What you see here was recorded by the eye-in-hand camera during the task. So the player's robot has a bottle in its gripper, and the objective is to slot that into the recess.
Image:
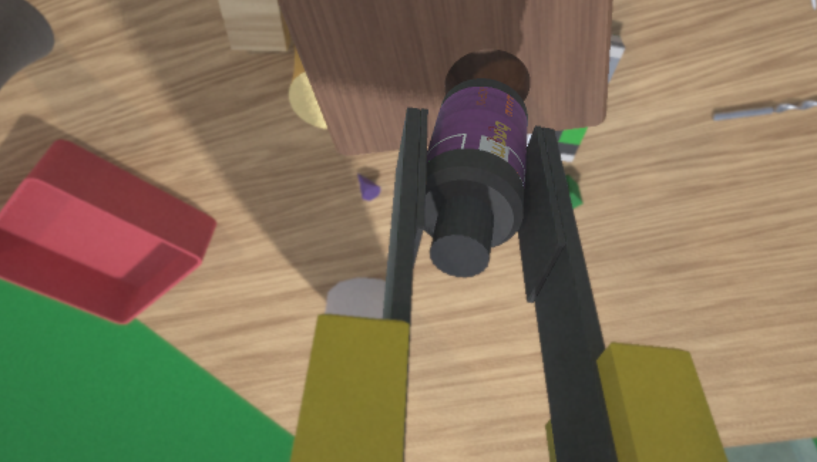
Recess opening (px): [487, 86]
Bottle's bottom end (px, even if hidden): [483, 114]
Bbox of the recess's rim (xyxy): [444, 49, 530, 119]
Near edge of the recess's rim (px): [483, 49]
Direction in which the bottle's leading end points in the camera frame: [0.15, -0.59, 0.79]
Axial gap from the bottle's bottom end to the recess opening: 14.1 mm
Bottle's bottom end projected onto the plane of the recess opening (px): [481, 84]
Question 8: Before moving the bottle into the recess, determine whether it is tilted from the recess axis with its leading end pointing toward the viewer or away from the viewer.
Away
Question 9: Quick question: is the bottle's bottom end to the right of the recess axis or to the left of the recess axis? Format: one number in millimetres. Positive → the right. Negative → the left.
-1.8
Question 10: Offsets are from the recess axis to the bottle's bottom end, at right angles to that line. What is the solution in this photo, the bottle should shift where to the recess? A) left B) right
B
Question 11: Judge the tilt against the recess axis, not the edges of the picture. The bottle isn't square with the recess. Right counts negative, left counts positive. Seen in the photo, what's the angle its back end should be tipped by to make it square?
-8°
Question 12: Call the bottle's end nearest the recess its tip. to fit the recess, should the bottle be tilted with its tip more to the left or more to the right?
left
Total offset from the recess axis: 1.9 mm
